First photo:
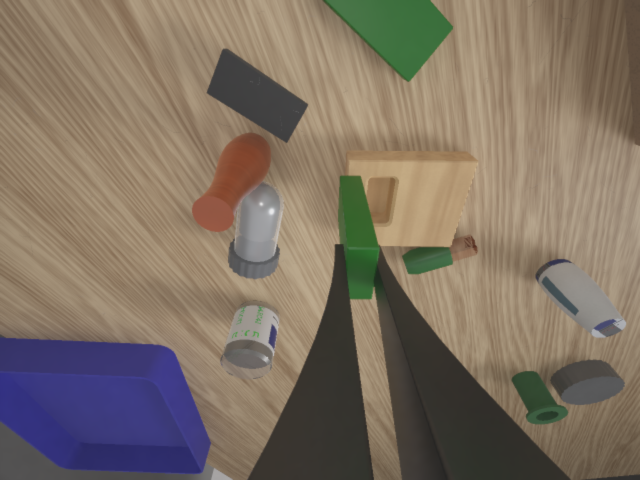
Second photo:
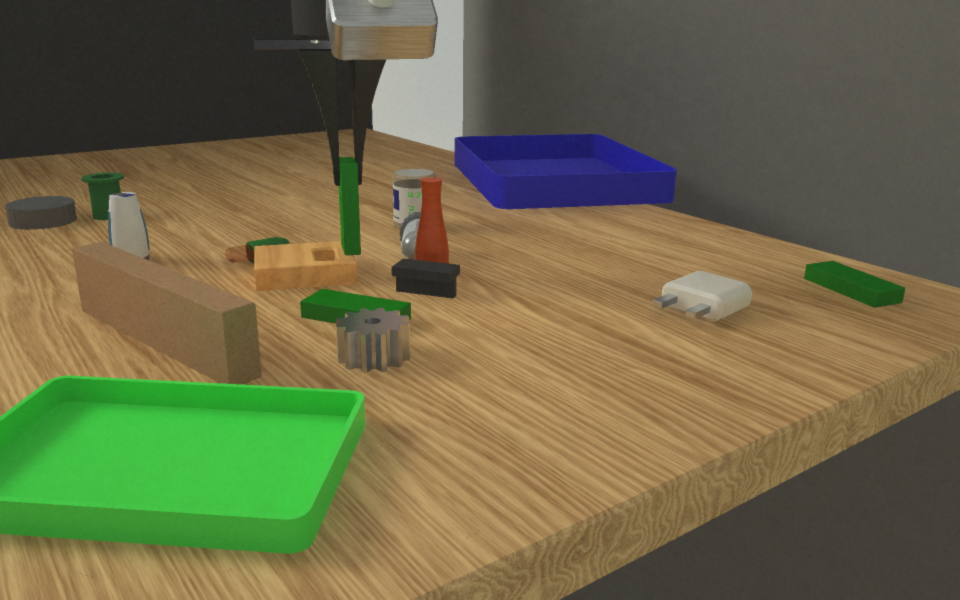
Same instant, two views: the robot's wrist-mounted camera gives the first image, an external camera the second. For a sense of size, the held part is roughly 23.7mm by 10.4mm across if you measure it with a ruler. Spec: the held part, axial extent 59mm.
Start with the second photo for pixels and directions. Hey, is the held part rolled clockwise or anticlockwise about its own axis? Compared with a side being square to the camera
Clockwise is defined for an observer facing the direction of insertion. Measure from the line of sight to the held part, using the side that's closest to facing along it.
anticlockwise
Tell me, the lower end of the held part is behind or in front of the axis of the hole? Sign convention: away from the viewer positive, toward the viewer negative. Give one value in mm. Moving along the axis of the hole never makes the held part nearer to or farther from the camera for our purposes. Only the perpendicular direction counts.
-3
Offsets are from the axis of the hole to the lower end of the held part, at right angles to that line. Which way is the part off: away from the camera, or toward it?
toward
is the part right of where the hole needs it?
yes
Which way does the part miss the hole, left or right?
right
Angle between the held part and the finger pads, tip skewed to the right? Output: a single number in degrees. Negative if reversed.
0
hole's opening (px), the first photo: (379, 202)
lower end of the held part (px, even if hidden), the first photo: (348, 197)
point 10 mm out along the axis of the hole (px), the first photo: (382, 212)
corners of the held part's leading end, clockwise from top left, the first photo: (340, 176), (360, 176), (356, 216), (338, 216)
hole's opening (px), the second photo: (325, 253)
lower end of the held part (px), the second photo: (350, 250)
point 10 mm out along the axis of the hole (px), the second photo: (324, 239)
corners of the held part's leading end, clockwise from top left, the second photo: (342, 245), (356, 244), (360, 254), (345, 255)
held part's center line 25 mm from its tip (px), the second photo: (349, 212)
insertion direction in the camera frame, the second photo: [-0.01, 0.94, 0.35]
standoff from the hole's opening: 3 mm
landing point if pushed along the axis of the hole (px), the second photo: (351, 254)
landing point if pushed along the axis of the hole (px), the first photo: (348, 194)
